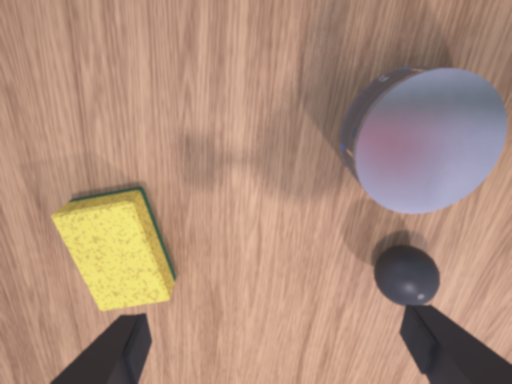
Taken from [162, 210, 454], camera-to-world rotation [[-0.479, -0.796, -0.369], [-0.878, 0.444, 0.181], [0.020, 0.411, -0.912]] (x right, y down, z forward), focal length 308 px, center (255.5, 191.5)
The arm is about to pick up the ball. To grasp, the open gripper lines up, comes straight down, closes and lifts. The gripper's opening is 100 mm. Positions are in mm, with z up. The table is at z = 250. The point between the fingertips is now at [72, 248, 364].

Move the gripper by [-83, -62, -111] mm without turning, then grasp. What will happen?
It's held firmly, and lifts cleanly.

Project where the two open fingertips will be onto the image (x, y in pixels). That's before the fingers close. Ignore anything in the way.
[319, 250] and [445, 246]

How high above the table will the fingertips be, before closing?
3 mm
